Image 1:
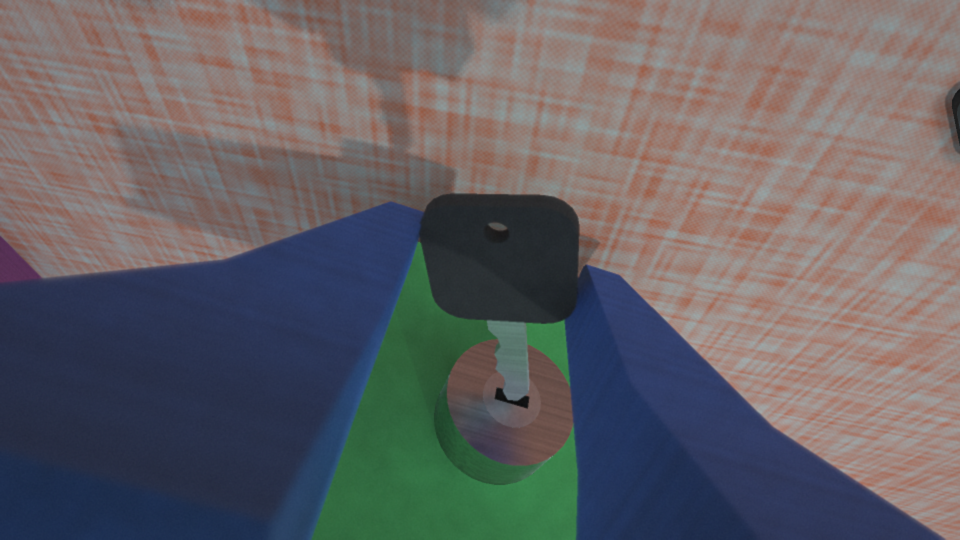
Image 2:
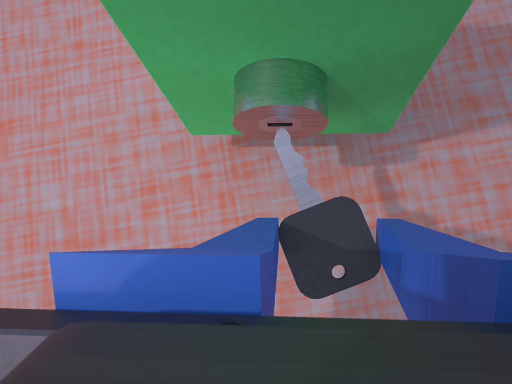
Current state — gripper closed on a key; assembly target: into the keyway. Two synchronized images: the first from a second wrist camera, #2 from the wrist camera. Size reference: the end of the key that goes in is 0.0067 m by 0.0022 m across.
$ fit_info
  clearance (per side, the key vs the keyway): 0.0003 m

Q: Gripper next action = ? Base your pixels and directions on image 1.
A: Tilt the key's back end 20.0 degrees to the right and 11.5 degrees toward the bottom of the picture, pivoting on its leading end. Then push it straight in.
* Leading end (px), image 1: (513, 395)
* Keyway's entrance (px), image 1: (512, 397)
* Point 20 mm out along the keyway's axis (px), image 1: (545, 354)
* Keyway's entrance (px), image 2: (279, 124)
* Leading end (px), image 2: (280, 129)
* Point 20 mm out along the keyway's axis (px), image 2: (279, 190)
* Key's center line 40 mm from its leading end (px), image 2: (332, 257)
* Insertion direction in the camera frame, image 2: [0.02, -0.98, 0.22]
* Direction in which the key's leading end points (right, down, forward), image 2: [-0.36, -0.93, 0.10]
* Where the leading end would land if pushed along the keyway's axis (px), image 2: (280, 124)
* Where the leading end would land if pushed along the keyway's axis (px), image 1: (511, 398)
